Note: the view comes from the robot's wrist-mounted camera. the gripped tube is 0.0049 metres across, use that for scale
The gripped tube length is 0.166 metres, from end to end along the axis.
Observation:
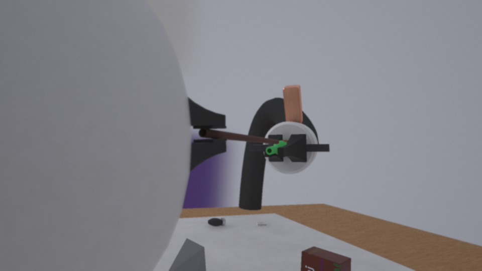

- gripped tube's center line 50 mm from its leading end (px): (264, 140)
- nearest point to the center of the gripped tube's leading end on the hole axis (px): (266, 151)
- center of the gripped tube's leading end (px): (276, 142)
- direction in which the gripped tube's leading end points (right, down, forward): [0.34, 0.07, 0.94]
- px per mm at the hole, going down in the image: 0.9
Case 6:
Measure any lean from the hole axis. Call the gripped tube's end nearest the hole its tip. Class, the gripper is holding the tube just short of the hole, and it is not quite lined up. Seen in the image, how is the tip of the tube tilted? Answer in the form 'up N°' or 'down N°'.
down 4°
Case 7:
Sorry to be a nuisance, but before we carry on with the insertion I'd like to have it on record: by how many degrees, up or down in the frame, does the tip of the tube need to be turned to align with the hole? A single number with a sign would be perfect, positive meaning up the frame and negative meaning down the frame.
+4°
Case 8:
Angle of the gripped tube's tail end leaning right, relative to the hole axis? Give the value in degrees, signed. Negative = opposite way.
0
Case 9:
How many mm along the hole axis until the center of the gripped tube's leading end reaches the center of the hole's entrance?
Hard to tell at this size: roughly 1 to 33 mm. A closer look would settle it.
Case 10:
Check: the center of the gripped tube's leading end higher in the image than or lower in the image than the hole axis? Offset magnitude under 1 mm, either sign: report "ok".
higher
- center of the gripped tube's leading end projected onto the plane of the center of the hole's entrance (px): (279, 141)
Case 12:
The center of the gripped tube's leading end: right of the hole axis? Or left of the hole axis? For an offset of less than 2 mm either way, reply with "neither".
right
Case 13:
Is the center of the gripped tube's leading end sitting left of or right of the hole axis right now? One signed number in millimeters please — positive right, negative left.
12
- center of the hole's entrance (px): (269, 150)
